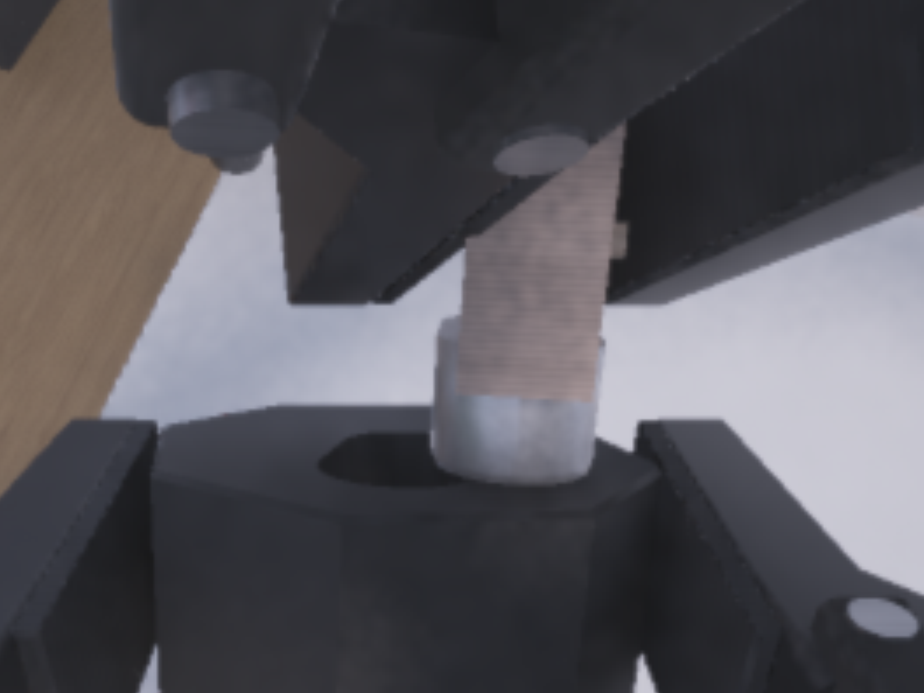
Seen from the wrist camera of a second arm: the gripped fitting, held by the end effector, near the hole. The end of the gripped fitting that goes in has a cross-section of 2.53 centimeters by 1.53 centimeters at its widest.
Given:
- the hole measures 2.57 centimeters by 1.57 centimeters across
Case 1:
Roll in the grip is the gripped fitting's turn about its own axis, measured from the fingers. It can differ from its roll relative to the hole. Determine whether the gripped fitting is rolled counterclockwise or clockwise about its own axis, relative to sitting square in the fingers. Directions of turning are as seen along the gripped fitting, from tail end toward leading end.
Clockwise
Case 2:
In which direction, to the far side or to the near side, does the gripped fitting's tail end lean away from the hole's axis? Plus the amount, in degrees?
3° to the near side
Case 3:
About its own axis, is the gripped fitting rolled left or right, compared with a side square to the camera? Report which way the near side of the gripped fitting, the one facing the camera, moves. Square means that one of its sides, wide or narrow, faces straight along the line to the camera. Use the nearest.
Right
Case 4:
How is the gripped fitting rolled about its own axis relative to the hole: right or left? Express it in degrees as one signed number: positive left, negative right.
-4
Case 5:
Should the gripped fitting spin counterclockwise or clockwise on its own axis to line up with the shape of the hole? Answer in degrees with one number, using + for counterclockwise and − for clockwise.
-4
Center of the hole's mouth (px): (405, 455)
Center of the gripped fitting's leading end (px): (508, 449)
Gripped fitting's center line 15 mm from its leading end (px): (521, 297)
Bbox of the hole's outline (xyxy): [316, 431, 483, 487]
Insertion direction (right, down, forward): [-0.05, 0.96, 0.28]
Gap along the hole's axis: 1.7 mm
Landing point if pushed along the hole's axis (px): (506, 465)
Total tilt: 3°
